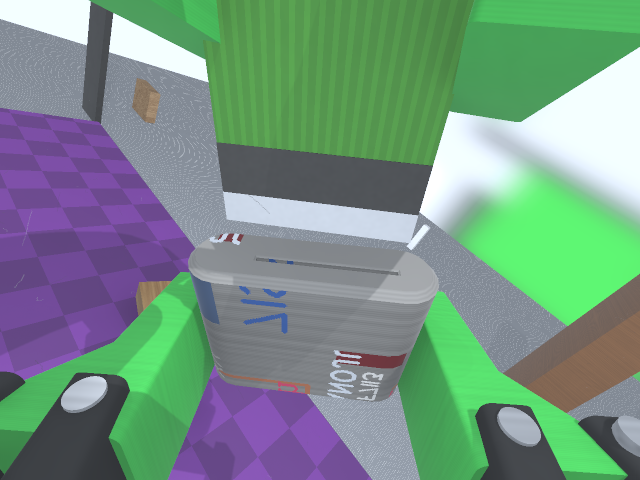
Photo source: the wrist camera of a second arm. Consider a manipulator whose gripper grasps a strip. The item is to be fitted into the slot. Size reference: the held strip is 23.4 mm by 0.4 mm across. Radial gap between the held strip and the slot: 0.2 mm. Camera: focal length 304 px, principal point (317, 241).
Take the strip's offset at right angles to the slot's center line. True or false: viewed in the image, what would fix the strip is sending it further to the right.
True

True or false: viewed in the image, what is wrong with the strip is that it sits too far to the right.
False

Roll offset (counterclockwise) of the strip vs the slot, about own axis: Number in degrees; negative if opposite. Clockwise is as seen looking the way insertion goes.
-2.9

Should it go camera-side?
No.
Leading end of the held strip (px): (316, 230)
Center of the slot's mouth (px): (326, 265)
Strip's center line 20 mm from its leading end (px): (329, 42)
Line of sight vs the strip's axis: 56.0°
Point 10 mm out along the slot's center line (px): (331, 214)
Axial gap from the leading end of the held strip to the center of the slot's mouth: 12 mm
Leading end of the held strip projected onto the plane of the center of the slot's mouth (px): (312, 292)
